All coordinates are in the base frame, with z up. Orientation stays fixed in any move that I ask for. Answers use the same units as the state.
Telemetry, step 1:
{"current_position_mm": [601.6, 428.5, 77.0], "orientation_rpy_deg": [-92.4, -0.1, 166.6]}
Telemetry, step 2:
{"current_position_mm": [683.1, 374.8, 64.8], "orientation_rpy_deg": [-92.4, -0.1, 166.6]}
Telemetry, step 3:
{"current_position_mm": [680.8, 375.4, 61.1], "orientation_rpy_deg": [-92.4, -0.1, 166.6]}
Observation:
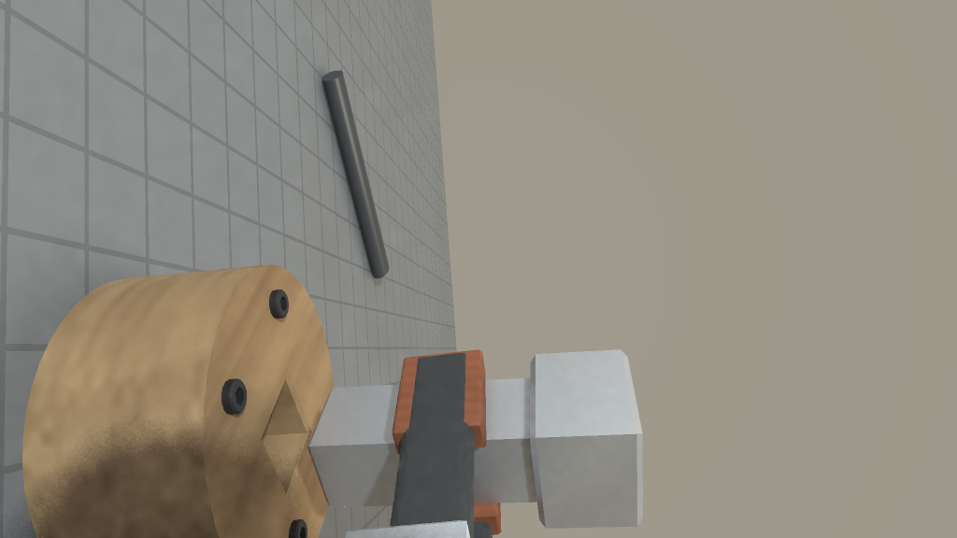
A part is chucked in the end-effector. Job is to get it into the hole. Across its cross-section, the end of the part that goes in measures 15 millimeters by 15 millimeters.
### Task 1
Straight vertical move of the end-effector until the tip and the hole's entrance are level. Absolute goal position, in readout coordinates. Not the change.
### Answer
[680.8, 375.4, 51.8]

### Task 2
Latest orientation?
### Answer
[-92.4, -0.1, 166.6]

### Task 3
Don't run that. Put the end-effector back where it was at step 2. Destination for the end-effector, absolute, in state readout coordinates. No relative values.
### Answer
[683.1, 374.8, 64.8]

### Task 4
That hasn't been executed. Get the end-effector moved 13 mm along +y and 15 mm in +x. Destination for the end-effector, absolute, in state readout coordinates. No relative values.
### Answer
[695.8, 388.4, 61.1]
